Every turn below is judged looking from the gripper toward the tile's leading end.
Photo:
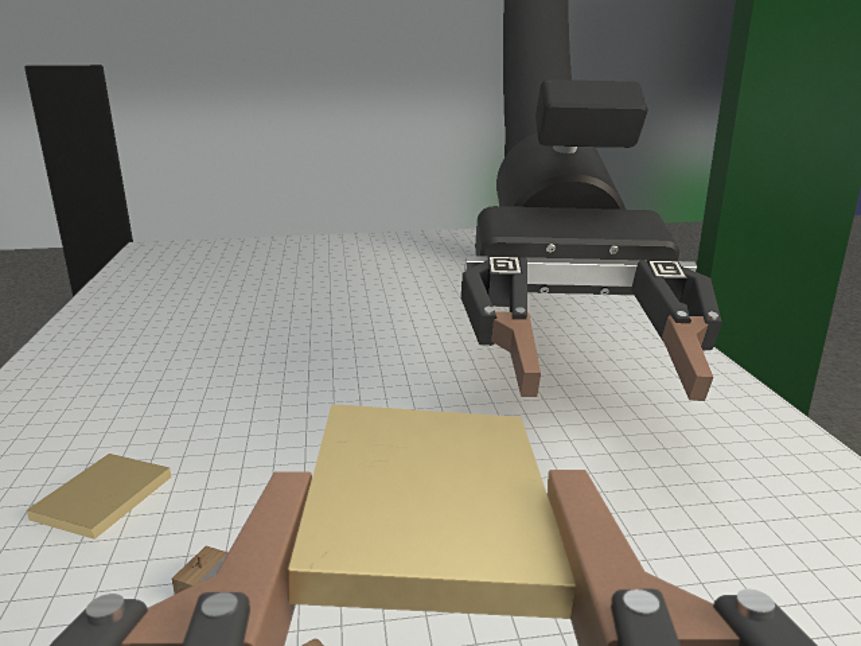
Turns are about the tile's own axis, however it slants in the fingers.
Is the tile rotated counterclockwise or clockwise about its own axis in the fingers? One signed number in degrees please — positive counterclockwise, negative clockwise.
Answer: -5
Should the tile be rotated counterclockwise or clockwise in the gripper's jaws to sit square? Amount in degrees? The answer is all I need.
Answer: Counterclockwise, 5°
